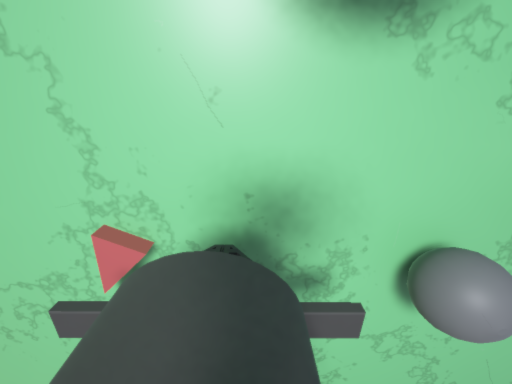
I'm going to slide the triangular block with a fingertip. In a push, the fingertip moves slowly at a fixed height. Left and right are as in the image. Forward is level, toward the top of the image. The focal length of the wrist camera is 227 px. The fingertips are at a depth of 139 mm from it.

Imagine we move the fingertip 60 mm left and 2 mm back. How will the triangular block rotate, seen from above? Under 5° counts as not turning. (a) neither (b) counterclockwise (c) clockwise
b

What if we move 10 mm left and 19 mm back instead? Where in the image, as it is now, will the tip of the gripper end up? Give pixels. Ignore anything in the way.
(210, 276)

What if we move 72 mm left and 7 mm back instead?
(108, 261)
